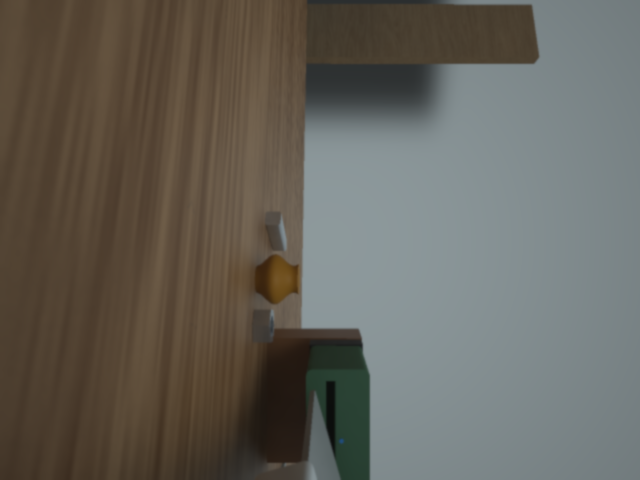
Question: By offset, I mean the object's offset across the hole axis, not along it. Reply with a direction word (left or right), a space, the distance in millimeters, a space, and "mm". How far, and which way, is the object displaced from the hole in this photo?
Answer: left 0.9 mm

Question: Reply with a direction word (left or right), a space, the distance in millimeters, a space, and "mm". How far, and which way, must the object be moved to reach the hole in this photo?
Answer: right 0.9 mm

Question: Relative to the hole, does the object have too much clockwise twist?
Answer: No.

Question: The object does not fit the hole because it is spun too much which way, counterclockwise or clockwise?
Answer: counterclockwise
